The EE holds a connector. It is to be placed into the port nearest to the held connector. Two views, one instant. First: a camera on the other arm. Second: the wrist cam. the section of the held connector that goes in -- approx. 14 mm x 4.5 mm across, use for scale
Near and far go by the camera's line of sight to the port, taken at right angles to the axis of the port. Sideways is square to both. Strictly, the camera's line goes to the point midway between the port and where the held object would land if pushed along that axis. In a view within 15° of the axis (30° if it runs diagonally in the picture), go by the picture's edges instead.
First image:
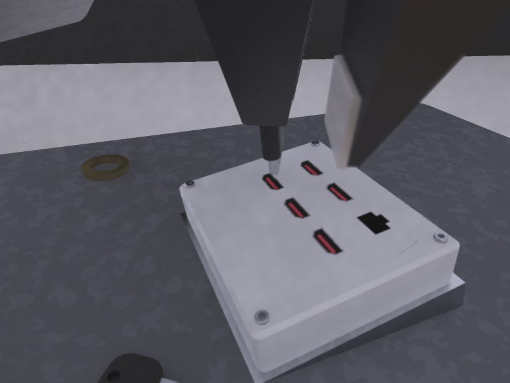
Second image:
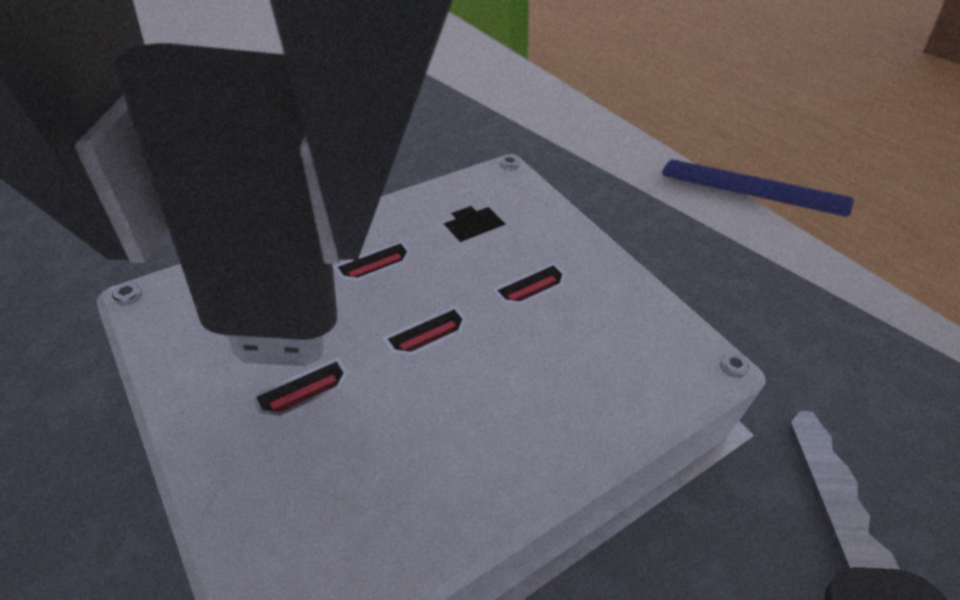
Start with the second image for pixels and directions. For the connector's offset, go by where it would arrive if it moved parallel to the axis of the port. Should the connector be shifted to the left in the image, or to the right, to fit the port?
It should be shifted to the right.
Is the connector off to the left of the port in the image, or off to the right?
It's off to the left.
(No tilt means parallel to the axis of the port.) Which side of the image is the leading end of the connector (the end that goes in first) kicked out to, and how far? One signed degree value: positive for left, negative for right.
2°
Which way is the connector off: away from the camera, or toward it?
away
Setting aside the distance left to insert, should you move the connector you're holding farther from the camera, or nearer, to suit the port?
Nearer
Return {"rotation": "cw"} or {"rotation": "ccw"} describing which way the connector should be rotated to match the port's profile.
{"rotation": "ccw"}
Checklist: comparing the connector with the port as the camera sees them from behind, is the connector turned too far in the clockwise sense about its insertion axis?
Yes
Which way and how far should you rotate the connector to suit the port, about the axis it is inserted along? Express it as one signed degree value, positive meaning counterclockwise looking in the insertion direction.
+33°
